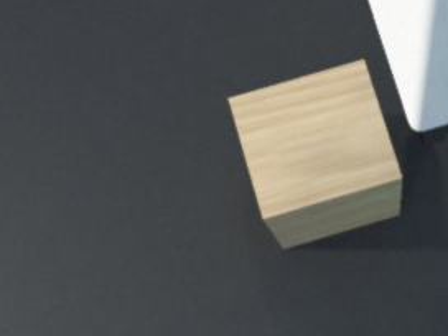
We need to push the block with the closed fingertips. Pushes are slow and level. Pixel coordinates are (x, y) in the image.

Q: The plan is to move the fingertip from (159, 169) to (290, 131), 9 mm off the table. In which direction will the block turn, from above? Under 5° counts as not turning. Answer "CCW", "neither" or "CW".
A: CW
